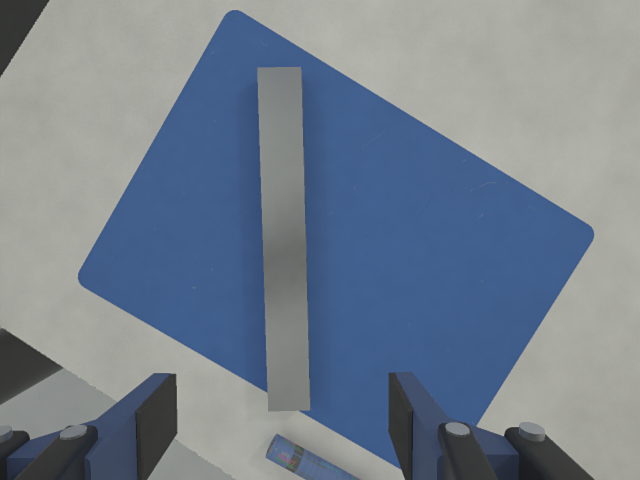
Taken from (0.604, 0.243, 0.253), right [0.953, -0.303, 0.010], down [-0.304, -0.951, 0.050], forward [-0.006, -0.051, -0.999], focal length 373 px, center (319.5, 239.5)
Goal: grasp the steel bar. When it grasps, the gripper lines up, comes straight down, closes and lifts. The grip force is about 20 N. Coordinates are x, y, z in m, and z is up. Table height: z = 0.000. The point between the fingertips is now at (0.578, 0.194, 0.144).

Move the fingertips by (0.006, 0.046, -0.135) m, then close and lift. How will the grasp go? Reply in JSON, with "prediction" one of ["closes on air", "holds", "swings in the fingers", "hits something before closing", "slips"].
{"prediction": "holds"}
